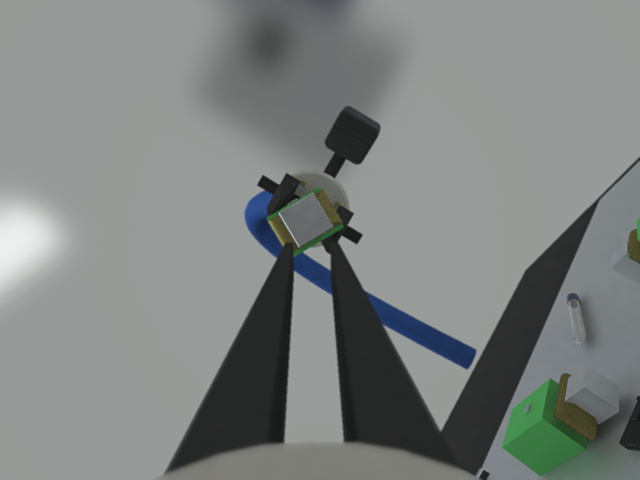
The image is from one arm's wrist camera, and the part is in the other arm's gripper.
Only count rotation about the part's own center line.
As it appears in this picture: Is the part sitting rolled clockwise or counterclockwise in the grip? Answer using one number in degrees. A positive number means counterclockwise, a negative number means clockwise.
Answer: -29
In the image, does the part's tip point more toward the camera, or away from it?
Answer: toward
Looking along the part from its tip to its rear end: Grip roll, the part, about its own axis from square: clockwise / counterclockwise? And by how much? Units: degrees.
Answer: clockwise, 29 degrees
